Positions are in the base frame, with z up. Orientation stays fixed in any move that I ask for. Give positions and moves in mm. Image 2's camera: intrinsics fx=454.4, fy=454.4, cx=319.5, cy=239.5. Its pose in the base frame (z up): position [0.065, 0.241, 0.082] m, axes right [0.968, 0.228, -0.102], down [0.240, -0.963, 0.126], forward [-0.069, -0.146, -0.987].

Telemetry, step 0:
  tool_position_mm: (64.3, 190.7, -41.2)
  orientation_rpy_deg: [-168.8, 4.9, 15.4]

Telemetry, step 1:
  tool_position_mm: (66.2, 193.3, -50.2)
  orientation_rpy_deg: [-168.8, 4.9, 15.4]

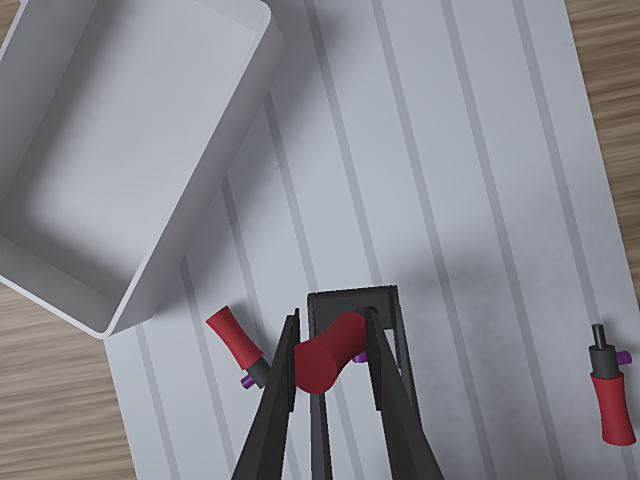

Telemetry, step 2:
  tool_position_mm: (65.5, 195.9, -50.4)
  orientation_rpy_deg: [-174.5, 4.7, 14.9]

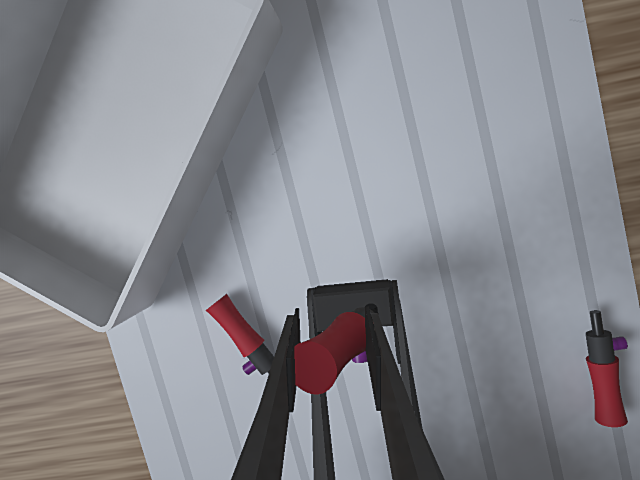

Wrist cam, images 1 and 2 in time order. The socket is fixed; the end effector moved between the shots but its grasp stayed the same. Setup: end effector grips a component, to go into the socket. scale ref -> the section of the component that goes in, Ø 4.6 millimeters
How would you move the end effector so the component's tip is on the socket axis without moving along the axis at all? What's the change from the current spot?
(-0.2, -1.2, 0.0)

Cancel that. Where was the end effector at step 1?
(66.2, 193.3, -50.2)
